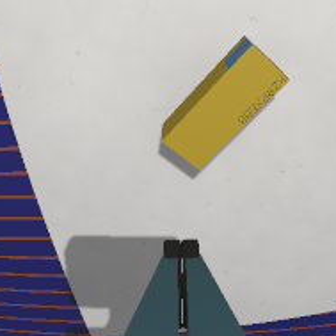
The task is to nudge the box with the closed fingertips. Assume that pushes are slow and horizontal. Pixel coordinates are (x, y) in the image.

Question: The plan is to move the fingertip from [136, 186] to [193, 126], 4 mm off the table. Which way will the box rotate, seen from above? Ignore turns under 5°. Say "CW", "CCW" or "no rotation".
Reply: no rotation
